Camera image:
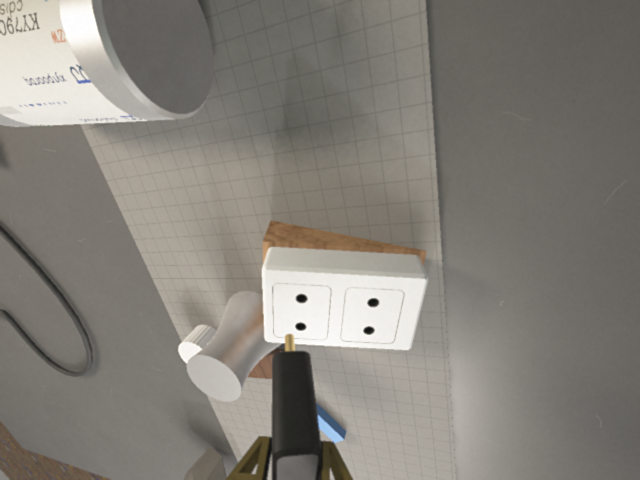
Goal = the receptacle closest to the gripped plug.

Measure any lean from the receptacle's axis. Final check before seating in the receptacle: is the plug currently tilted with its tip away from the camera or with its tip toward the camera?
It is tilted with its tip 1.8° toward the camera.
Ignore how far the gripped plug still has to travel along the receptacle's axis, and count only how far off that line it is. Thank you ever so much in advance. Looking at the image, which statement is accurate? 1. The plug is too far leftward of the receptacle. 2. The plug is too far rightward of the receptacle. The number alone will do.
1
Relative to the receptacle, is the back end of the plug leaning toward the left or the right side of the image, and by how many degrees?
Toward the right side, 8.9 degrees
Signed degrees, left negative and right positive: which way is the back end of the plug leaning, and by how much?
+8.9°
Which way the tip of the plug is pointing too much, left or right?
It points too much to the left.
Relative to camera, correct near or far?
Near
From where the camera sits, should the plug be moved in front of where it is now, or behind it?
in front
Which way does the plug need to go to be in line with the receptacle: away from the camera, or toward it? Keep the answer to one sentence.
It needs to go toward the camera.
